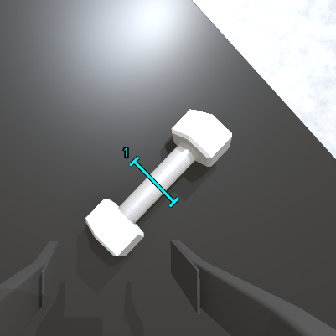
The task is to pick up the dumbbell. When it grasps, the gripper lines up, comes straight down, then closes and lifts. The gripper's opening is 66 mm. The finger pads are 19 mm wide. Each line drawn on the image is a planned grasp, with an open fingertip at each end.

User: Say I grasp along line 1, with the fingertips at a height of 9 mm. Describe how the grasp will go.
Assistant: It's held firmly, and lifts cleanly.
